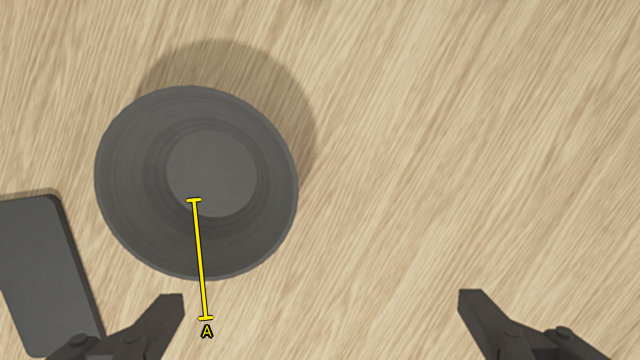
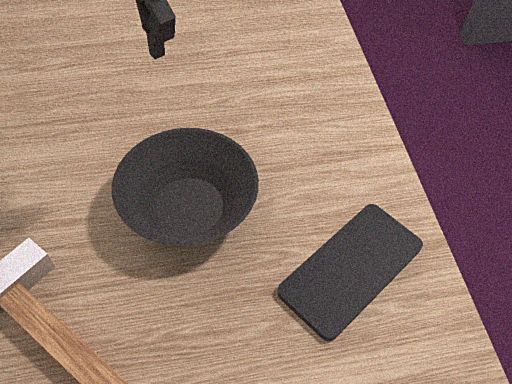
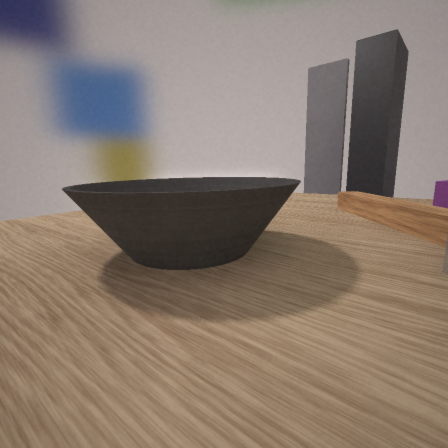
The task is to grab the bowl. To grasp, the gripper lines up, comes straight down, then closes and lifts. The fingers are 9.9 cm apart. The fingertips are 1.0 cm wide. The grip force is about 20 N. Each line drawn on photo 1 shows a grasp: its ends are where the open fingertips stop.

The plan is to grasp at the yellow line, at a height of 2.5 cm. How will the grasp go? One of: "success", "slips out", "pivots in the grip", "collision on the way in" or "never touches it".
pivots in the grip
